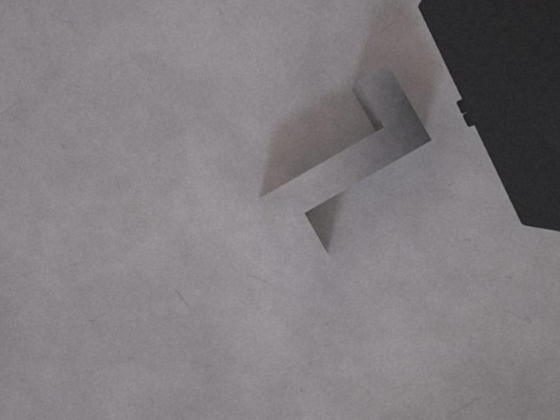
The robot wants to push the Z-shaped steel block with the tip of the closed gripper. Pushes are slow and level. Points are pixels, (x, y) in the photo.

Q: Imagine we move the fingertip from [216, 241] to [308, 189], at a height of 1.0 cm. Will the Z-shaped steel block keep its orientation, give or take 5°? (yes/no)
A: yes
